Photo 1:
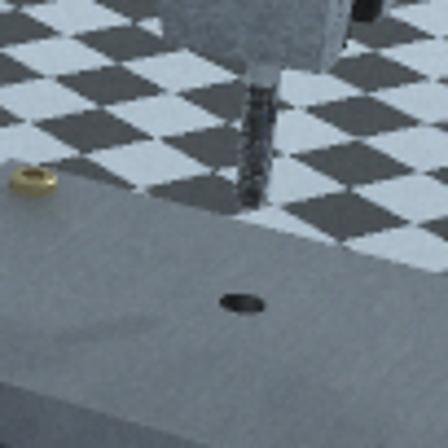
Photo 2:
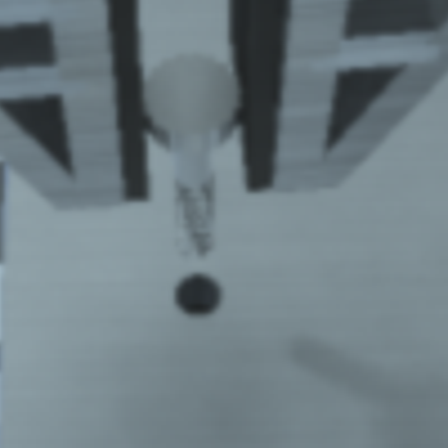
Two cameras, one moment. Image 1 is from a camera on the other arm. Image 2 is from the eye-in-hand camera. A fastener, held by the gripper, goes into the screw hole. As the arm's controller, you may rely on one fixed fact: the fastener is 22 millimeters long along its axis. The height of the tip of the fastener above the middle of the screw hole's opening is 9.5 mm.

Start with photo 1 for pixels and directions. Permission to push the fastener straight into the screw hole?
Yes. It's lined up and straight, so slide it straight in.
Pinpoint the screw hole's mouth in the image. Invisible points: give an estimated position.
(242, 303)
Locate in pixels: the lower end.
(250, 204)
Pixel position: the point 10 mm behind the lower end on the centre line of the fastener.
(261, 98)
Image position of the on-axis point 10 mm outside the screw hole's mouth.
(252, 200)
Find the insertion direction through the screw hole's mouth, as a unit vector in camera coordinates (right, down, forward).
[-0.02, 0.95, 0.32]
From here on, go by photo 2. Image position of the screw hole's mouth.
(198, 295)
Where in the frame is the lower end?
(195, 244)
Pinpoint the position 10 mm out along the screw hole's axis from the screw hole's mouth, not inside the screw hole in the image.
(196, 239)
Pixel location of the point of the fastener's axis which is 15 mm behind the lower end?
(192, 148)
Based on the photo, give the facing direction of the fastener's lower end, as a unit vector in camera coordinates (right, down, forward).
[0.09, 0.45, 0.89]
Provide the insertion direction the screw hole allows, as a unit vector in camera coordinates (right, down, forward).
[0.08, 0.44, 0.90]
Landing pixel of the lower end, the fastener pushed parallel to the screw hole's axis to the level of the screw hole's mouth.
(196, 297)
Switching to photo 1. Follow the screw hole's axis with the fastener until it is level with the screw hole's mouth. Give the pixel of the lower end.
(241, 302)
